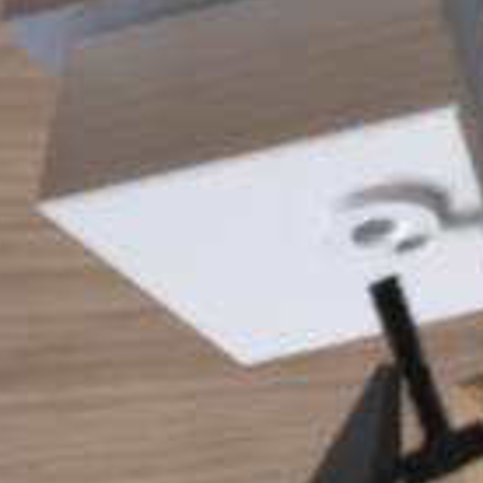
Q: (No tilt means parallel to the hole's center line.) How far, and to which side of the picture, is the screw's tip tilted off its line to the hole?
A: 14° to the left

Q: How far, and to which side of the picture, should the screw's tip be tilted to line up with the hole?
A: 14° to the right

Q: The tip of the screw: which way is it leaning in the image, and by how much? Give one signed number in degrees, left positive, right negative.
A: 14°

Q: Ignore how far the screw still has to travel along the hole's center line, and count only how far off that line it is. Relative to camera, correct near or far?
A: Near

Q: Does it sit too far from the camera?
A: Yes.

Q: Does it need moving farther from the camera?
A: No.

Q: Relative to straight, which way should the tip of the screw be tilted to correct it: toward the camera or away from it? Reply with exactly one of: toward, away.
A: away

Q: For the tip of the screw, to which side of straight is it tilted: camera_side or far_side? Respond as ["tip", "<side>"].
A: ["tip", "camera_side"]
